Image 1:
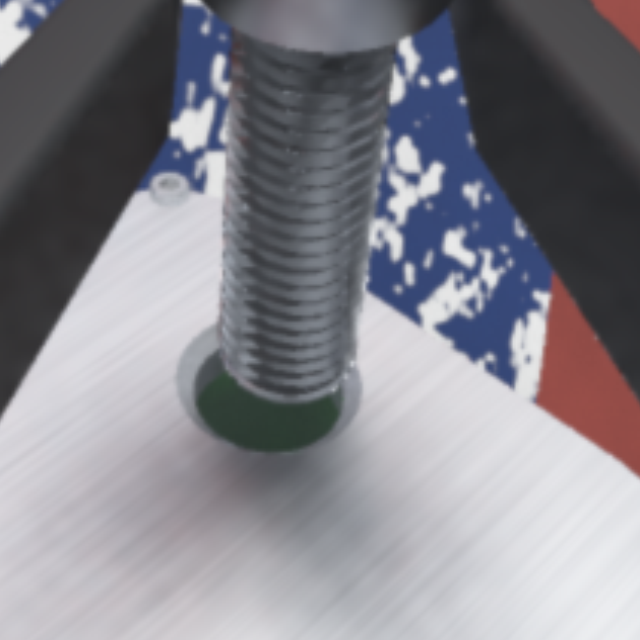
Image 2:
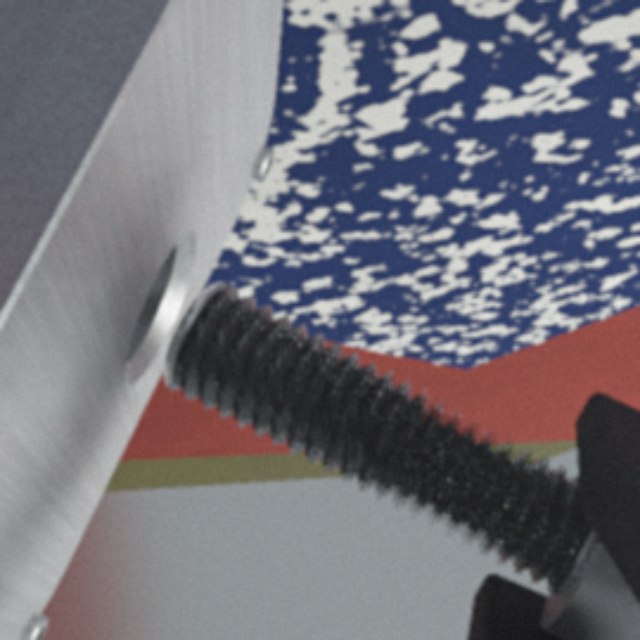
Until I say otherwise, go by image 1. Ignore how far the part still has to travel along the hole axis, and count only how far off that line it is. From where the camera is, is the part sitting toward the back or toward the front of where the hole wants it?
back

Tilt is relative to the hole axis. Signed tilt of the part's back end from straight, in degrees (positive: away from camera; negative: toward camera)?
-9°

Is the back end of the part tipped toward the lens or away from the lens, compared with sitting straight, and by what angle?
Toward the lens, 9°

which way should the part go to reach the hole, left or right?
left

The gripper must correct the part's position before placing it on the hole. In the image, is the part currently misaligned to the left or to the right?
To the right

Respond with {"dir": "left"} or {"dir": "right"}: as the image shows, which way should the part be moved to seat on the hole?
{"dir": "left"}
